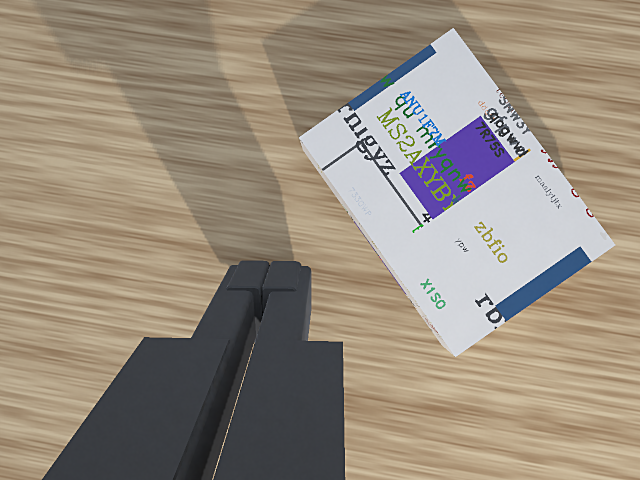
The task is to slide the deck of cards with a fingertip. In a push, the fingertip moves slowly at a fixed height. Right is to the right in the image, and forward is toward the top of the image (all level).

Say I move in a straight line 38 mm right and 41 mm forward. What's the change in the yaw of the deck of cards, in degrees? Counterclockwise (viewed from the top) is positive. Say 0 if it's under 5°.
-24

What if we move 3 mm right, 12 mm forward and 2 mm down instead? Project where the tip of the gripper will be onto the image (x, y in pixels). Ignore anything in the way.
[281, 254]

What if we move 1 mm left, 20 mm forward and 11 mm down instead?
[273, 234]
